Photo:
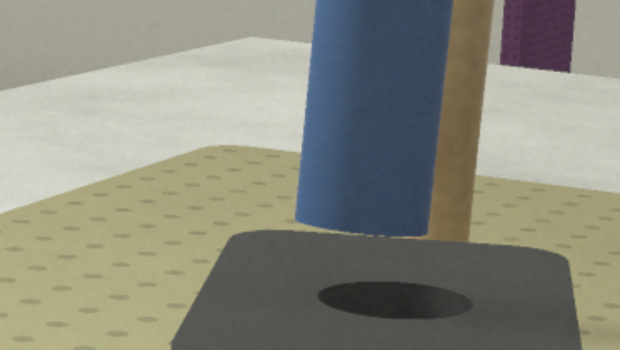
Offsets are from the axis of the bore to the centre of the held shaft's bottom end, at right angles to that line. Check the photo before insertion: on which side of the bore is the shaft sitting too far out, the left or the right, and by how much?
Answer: The left, 5.5 mm

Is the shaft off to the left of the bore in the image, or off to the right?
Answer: It's off to the left.

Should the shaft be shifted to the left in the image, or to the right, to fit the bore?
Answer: It should be shifted to the right.

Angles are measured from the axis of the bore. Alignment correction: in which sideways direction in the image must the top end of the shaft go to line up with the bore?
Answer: Left

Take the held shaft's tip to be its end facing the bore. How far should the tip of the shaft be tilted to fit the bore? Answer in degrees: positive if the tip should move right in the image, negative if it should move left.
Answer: +3°

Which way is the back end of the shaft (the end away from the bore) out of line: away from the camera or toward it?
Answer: Away from the camera

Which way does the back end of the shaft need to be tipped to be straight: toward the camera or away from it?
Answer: The back end needs to be tipped toward the camera.
